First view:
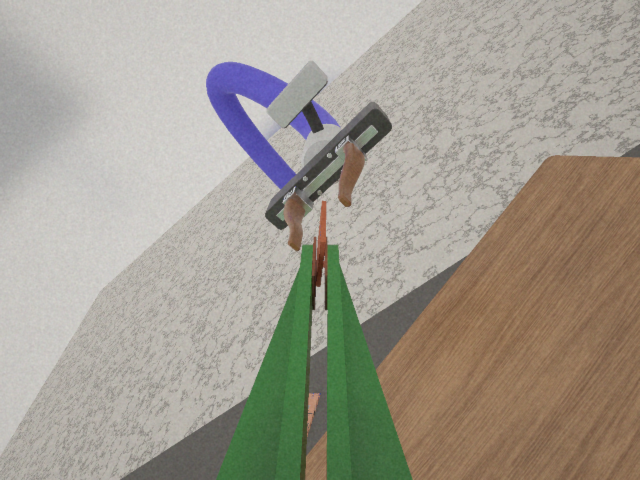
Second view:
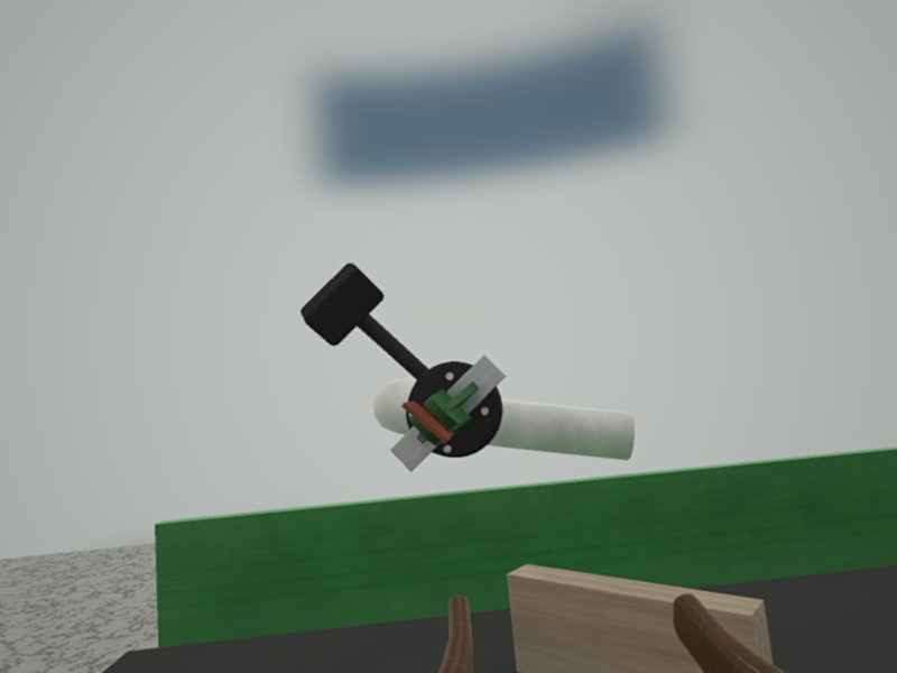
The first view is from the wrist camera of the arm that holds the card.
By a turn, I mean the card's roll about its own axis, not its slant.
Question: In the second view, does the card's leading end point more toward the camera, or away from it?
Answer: Toward
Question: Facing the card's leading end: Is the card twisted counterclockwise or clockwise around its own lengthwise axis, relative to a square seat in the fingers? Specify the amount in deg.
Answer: 5° counterclockwise
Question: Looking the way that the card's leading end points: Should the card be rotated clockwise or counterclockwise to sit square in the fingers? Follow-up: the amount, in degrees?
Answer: 5° counterclockwise
